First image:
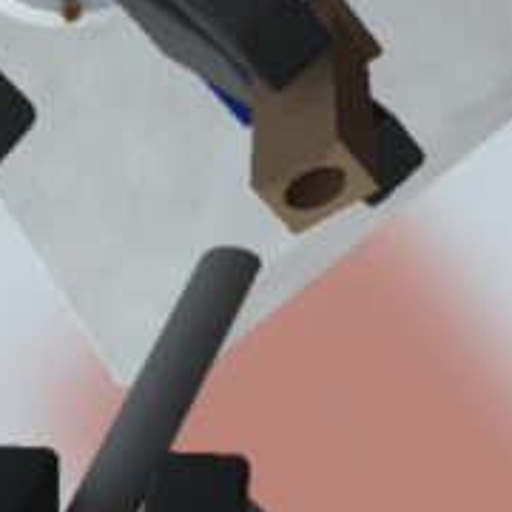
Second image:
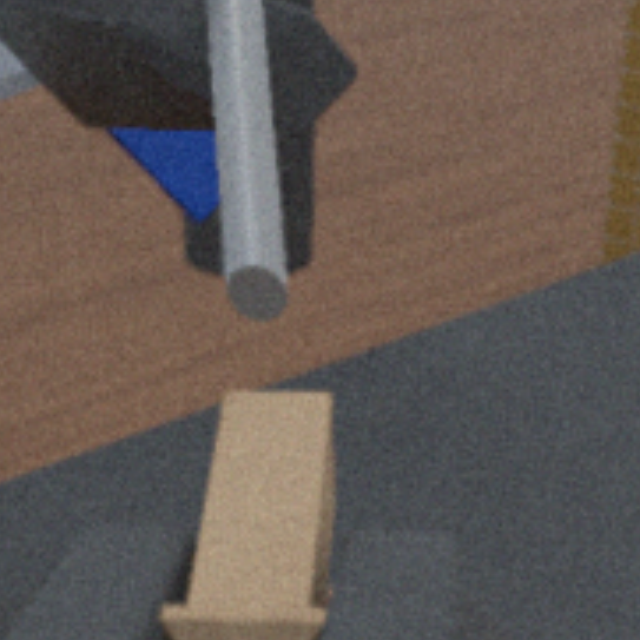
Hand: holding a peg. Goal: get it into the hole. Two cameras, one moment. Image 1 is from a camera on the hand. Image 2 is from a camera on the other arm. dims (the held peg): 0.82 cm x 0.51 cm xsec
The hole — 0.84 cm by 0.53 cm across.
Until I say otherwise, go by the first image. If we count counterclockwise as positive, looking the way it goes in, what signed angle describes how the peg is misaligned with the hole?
-11°
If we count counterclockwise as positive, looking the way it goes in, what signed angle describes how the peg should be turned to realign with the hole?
11°
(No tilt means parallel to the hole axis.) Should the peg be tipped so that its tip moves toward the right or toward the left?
Its tip should move toward the left.
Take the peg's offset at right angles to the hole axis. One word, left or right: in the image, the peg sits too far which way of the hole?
left
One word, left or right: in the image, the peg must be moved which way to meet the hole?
right
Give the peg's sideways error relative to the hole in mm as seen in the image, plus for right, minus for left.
-10 mm
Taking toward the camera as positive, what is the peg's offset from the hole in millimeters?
-4 mm
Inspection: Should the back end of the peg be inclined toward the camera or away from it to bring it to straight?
The back end should be inclined 5° toward the camera.
